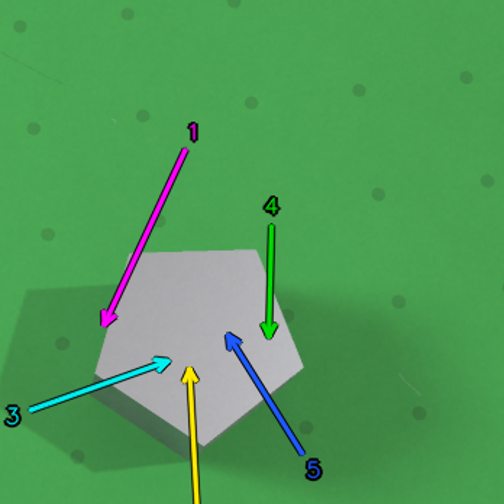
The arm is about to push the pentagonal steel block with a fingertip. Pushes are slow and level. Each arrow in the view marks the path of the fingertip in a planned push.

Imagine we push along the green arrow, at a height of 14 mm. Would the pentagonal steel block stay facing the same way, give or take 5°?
No
